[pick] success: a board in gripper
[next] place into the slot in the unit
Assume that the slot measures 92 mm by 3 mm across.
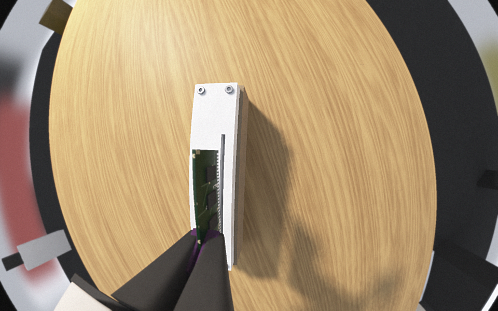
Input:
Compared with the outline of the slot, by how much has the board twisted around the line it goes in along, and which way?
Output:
Anticlockwise, 3°.
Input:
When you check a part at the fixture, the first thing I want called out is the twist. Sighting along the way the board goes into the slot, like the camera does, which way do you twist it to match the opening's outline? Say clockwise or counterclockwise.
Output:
clockwise
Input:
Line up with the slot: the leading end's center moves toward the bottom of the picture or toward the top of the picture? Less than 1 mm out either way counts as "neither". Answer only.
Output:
up
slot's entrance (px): [221, 199]
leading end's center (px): [219, 219]
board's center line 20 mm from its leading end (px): [210, 232]
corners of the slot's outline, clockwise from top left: [221, 135], [225, 135], [223, 252], [219, 251]
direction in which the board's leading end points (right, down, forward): [0.08, -0.02, 1.00]
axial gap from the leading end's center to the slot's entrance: 12.5 mm
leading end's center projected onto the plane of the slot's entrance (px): [223, 212]
